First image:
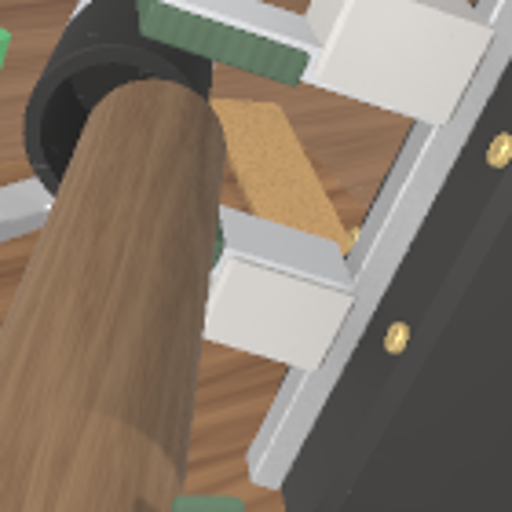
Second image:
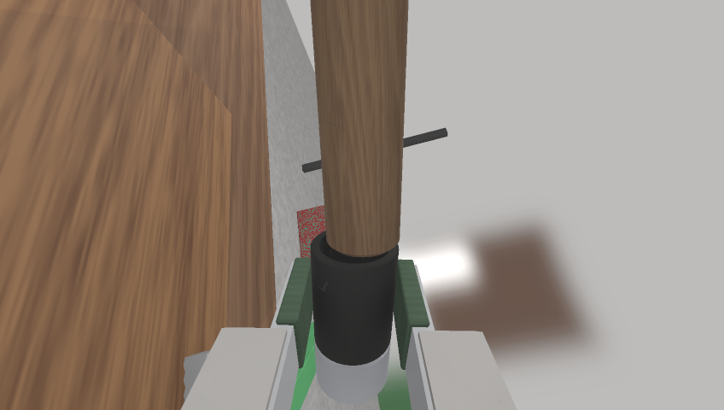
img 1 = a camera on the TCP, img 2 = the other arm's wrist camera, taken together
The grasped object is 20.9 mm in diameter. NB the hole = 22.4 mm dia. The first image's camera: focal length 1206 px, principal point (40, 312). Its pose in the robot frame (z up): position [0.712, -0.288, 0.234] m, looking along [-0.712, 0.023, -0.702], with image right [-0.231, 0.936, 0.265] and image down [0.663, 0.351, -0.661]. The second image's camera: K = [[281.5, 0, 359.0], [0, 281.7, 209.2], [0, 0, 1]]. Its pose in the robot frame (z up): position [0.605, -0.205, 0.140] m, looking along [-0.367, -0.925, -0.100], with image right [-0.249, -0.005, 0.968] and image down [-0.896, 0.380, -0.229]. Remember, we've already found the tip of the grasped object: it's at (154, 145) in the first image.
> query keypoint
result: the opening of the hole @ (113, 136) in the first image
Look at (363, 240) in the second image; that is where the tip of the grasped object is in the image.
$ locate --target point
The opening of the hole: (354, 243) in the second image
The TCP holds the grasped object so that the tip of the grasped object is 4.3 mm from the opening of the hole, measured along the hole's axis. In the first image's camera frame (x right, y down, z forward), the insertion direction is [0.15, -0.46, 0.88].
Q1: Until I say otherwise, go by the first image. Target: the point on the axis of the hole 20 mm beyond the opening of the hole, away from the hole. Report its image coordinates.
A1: (99, 184)
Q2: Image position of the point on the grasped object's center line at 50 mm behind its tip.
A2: (110, 312)
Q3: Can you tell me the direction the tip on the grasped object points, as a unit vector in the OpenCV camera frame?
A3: [0.18, -0.49, 0.85]
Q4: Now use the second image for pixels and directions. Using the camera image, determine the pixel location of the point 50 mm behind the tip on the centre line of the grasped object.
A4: (360, 42)
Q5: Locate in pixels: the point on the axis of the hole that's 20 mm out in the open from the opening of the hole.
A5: (356, 182)
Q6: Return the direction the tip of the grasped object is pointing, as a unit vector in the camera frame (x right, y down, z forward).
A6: [0.02, 0.93, 0.37]
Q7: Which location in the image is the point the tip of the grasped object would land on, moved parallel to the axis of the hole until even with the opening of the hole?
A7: (362, 253)
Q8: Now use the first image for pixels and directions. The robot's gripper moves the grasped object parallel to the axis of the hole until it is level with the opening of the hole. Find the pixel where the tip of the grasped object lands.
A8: (156, 135)
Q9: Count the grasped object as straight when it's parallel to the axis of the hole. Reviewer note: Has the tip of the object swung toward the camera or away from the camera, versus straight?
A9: The tip has swung 2.4° toward the camera.
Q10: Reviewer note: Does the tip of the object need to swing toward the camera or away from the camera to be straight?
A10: The tip needs to swing 2.4° away from the camera.
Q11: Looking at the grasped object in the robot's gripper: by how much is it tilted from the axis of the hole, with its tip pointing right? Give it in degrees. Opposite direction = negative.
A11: 1.2
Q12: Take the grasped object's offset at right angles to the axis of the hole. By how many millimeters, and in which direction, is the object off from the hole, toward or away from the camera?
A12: 1.7 mm toward the camera
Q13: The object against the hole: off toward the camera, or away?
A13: toward the camera
